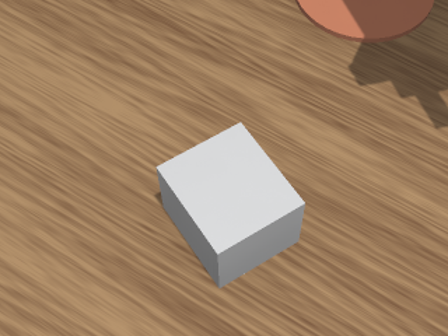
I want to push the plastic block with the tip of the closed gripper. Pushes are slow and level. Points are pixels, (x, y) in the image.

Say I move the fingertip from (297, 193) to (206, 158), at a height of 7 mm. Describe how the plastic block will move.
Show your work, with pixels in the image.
In the image, it goes mostly left.
The center of mass is at (230, 205). Projected to the push's height, it's at (230, 218).
The push's line passes above the center of mass.
Pushing left, above the center of mass, turns it counterclockwise.
Answer: It slides, and turns counterclockwise by about 25° (seen from above).
